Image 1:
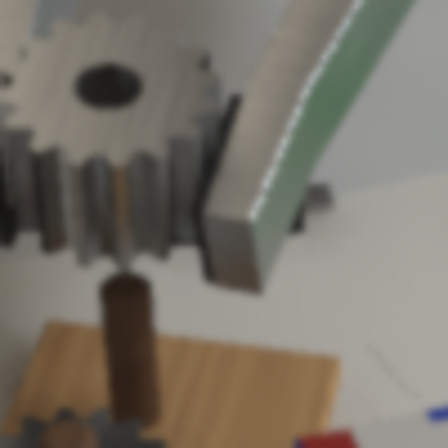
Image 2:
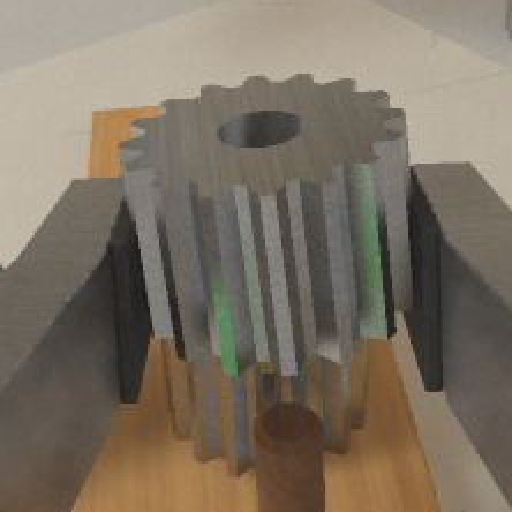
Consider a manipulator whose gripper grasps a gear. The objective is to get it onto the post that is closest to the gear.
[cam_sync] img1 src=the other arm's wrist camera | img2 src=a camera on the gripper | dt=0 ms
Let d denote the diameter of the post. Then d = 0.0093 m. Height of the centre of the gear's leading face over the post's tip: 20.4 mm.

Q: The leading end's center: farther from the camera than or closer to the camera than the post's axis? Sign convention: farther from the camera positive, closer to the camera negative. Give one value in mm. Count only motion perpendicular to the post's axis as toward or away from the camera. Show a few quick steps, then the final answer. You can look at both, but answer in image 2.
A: Image 2: leading end at (280, 291), post at (287, 421)
Image 1: leading end at (114, 191), post at (125, 283)
Let g be the gap along the axis, d the offset away from image 2's camera, and s the offset to the right in image 2
s ≈ -0.1 mm
In image 2 it looks 15.3 mm out along the axis: 0.71 g + 0.7 d = 15.3
In image 1 it looks 14.9 mm out along the axis: 0.76 g - 0.6 d + 0.25 s = 14.9
Solving: g = 20.5 mm, d = 1.1 mm
So: 1.1
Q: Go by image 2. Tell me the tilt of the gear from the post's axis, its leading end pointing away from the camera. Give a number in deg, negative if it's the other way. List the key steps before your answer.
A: Leading end at (280, 291)
20 mm back along its center line: (262, 145)
If it were straight, that would be at (274, 154)
The difference has a component of 10.6 px farther from the camera
At about 4.52 px/mm, that's 10.6 / 4.52 = 2.3 mm
Its upper end leans asin(2.3 / 20) = 7° that way, so its leading end points closer to the camera
So: -7
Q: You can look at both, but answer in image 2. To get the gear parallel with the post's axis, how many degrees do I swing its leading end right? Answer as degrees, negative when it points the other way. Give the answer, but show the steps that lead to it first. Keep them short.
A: Leading end at (280, 291)
20 mm back along its center line: (262, 145)
If it were straight, that would be at (274, 154)
The difference has a component of 11.5 px left
At about 8.44 px/mm, that's 11.5 / 8.44 = 1.4 mm
Its upper end leans asin(1.4 / 20) = 4° that way, so its leading end points right
So: -4
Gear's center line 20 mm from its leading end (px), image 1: (109, 97)
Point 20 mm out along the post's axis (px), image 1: (117, 189)
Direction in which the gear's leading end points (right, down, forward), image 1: [-0.03, 0.58, 0.82]
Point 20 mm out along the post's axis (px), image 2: (282, 300)
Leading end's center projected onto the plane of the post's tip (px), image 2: (286, 415)
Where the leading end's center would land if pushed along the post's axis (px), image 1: (123, 288)
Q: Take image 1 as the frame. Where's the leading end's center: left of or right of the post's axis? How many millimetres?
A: Left, 0.4 mm
